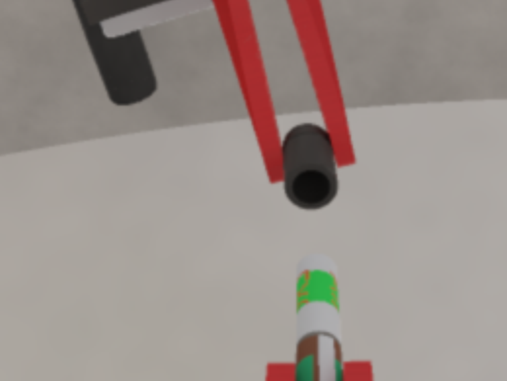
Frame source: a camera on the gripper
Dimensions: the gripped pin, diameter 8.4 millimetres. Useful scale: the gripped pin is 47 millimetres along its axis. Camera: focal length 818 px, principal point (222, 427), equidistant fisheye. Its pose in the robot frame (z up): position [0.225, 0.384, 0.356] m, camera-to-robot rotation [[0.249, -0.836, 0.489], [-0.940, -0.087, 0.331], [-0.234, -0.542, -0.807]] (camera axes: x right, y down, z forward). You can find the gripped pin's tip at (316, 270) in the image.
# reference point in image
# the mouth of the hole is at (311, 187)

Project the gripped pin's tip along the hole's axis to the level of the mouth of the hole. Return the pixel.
(312, 222)
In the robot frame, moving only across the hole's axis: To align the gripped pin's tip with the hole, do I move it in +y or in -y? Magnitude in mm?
0.7 mm -y
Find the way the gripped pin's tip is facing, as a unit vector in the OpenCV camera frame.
[0.07, -0.70, 0.71]
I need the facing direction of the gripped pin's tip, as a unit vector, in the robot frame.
[0.95, 0.23, -0.21]
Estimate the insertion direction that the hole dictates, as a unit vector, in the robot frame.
[0.94, 0.25, -0.22]
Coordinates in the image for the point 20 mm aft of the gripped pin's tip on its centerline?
(318, 328)
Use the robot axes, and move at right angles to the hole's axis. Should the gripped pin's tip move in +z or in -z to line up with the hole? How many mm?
8.9 mm +z
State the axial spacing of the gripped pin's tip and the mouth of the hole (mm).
20.2
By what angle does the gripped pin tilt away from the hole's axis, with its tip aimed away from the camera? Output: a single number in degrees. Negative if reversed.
-1
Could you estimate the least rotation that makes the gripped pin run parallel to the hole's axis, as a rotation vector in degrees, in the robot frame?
[0, 1, 2]
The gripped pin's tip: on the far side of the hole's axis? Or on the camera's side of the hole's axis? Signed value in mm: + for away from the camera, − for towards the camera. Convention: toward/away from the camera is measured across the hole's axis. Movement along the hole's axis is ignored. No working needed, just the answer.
+9.2
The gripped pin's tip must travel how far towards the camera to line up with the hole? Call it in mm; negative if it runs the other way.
+9.2
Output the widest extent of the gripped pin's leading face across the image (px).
40
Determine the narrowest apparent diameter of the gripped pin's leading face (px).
33
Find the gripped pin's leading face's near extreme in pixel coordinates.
(315, 253)
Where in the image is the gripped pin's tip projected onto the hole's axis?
(315, 232)
